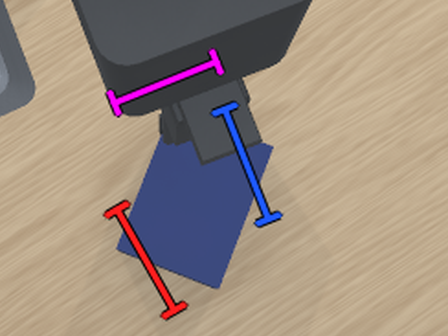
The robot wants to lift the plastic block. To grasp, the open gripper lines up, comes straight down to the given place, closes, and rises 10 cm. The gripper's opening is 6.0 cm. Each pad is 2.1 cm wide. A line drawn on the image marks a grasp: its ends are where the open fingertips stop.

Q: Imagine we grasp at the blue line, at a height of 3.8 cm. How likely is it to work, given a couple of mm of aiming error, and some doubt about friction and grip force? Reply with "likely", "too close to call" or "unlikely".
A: unlikely
